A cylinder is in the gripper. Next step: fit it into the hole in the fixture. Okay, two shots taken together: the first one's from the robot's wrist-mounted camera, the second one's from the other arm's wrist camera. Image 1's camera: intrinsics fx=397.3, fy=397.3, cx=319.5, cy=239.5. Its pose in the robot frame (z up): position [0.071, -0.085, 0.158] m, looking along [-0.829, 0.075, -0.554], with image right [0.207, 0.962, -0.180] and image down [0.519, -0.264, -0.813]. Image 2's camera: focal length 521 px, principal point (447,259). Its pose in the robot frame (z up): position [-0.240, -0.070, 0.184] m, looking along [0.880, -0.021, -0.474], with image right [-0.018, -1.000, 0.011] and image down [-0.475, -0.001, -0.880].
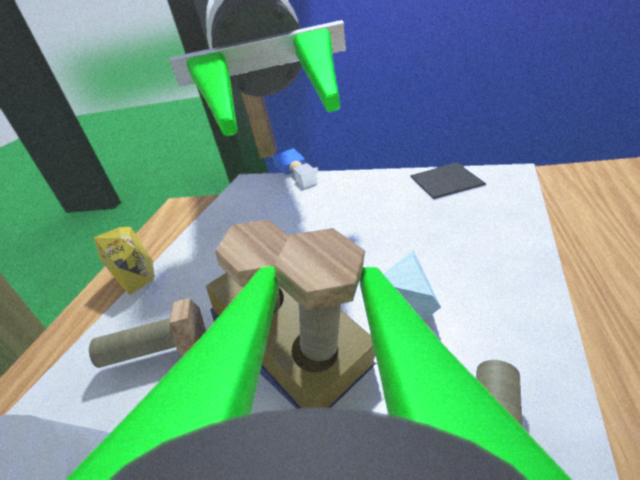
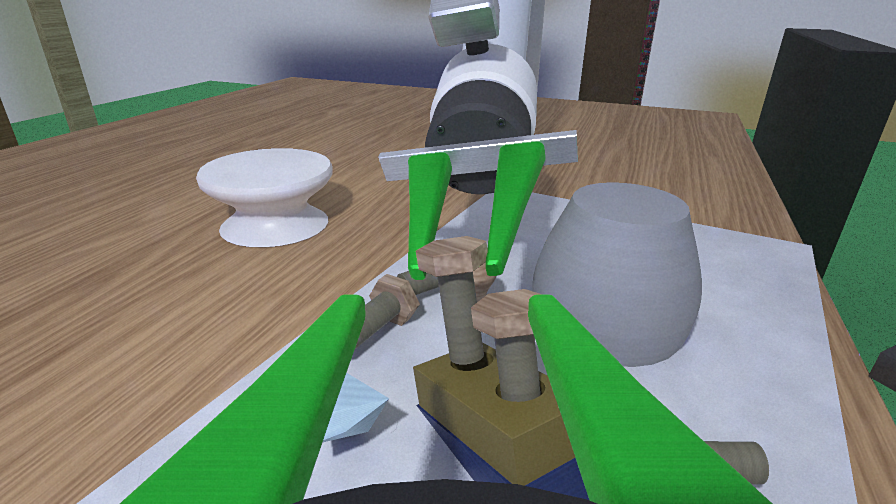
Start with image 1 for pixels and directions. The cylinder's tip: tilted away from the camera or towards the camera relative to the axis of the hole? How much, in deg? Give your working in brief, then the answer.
If it were straight, the cylinder would be seen about 29° from end-on
It's seen about 31° from end-on
Its tail end leans 31 - 29 = 2° away from the camera, so its tip points towards the camera
=> 2° towards
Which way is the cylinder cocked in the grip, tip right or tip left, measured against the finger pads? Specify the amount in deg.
1° left
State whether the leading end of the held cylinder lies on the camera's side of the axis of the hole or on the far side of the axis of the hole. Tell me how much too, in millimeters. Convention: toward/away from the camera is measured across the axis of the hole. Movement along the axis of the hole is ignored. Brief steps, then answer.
Image 1: tip at (319,343), hole at (314,350)
Image 2: tip at (466,356), hole at (471,360)
Let g be the gap along the axis, d the offset away from image 1's camera, and s the offset to the right in image 1
s ≈ 1.7 mm
In image 1 it looks 2.6 mm out along the axis: 0.47 g + 0.88 d - 0.01 s = 2.6
In image 2 it looks 2.4 mm out along the axis: 0.9 g - 0.42 d + 0.11 s = 2.4
Solving: g = 3.1 mm, d = 1.3 mm
=> 1.3 mm to the far side
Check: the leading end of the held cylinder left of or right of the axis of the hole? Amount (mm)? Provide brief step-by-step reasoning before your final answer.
Tip at (319,343), hole at (314,350)
Gap along the axis ≈ 3.1 mm
Pushed straight in, it lands at (318,347)
Its miss has a component of 3.9 px right
Scale that way ≈ 2.31 px/mm
Offset = 3.9 / 2.31 = 1.7 mm
=> 1.7 mm right
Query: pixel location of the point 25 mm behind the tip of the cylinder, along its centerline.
(319,309)
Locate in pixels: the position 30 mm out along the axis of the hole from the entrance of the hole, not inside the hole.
(315,311)
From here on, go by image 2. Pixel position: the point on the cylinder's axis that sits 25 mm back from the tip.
(459,306)
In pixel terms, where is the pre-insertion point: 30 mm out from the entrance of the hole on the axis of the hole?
(463,301)
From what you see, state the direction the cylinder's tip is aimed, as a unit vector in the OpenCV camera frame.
[0.14, 0.95, 0.27]
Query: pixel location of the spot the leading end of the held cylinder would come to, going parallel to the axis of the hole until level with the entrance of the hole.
(467,362)
